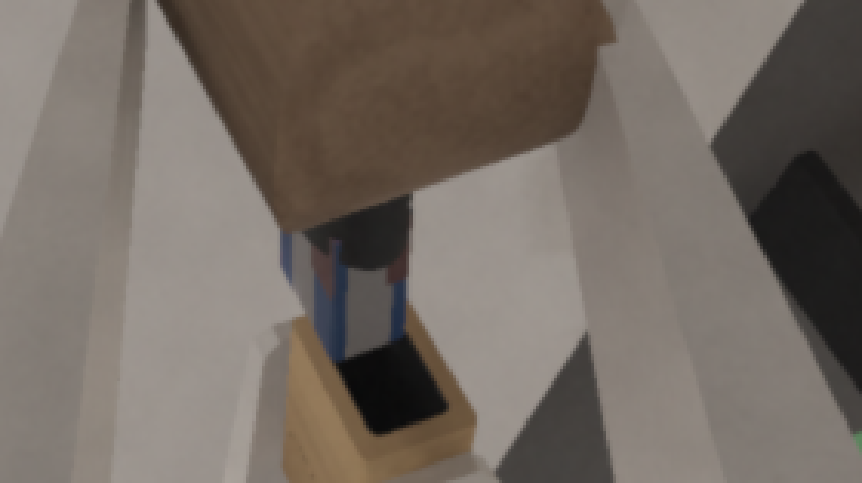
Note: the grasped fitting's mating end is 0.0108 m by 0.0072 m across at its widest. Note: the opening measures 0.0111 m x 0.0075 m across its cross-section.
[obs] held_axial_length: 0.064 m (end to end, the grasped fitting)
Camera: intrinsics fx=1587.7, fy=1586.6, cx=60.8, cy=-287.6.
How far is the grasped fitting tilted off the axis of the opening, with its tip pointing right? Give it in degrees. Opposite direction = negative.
2

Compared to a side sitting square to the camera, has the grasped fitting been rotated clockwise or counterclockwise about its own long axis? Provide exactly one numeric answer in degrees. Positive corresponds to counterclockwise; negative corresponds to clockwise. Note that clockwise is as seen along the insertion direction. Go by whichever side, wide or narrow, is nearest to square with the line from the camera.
28

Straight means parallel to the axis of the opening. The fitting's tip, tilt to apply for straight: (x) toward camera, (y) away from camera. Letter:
x

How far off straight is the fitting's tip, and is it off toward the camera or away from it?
2°, away from the camera

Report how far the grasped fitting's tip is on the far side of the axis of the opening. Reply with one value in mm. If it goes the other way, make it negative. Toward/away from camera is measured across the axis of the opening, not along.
0.5

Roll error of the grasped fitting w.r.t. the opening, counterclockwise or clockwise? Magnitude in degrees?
0°

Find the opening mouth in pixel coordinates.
(382, 369)

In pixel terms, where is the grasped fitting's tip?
(341, 301)

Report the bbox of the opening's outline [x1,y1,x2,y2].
[318, 307, 449, 435]

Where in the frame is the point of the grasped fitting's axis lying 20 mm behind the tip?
(345, 154)

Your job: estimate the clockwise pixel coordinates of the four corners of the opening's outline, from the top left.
(318, 330), (390, 307), (449, 409), (373, 435)

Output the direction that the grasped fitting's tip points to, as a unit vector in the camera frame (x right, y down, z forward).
[0.09, 0.82, 0.57]

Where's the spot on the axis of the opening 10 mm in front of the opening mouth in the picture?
(390, 300)

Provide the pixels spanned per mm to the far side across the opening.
9.7

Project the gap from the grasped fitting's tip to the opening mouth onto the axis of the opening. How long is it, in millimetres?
7.9 mm

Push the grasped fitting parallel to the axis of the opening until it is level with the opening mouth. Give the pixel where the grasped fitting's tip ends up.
(336, 355)

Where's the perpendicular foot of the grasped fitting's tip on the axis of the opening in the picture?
(389, 315)

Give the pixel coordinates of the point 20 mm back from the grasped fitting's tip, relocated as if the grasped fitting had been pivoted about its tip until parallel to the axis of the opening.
(356, 149)
